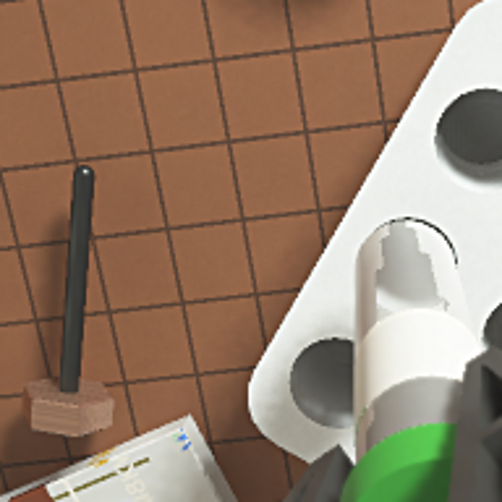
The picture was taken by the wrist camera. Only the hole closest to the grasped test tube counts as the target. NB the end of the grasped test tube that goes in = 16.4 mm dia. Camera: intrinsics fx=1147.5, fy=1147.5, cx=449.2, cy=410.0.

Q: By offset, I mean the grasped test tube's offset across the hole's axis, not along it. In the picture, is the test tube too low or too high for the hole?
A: It's too high in the picture.

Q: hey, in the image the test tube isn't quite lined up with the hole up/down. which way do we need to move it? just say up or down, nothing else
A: down

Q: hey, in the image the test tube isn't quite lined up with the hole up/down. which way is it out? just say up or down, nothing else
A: up

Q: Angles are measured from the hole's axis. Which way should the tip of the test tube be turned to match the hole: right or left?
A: Right

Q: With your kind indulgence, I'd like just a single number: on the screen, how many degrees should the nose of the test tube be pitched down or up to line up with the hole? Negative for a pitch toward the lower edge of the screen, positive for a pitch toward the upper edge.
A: -5°
